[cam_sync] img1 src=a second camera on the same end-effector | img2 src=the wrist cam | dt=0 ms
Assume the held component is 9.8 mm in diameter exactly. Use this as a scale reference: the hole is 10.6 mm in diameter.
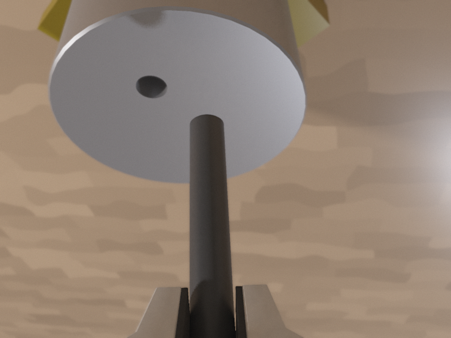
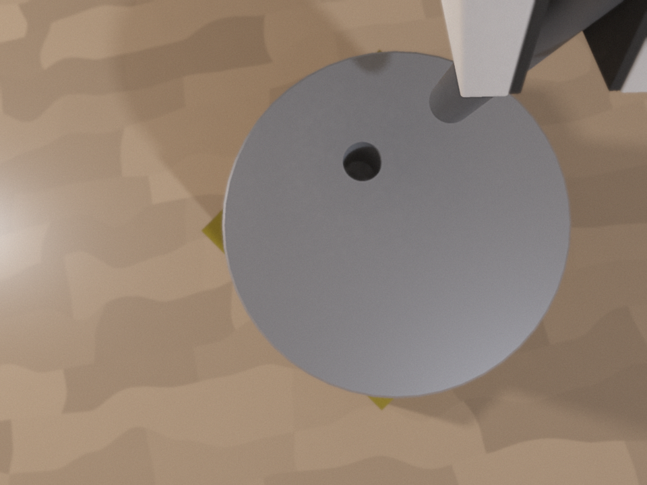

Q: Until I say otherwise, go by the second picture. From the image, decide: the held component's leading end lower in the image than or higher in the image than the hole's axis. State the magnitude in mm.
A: higher, 9.6 mm

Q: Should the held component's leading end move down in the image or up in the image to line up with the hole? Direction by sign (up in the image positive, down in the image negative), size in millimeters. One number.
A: -9.6

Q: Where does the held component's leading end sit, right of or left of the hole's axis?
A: right

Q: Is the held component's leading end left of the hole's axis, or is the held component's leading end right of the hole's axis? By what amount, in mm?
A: right, 18.6 mm

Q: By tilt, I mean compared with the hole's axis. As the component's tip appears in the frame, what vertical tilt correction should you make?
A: Tip tilted down

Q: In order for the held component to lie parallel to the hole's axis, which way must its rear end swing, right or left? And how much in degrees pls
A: left, 1 degree
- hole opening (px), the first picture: (151, 87)
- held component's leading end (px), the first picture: (206, 123)
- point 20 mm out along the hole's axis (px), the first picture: (147, 133)
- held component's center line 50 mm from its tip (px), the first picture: (211, 307)
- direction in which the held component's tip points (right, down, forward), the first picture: [-0.05, -0.86, 0.51]
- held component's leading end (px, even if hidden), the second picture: (450, 101)
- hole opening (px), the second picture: (362, 161)
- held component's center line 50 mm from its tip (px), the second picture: (529, 24)
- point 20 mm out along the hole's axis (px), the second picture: (365, 148)
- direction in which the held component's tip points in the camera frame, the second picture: [0.02, -0.05, 1.00]
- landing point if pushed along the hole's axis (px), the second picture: (432, 125)
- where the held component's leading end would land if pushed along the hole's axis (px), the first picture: (206, 64)

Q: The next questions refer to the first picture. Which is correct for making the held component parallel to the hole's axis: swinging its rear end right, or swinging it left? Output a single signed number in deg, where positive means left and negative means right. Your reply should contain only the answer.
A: 1
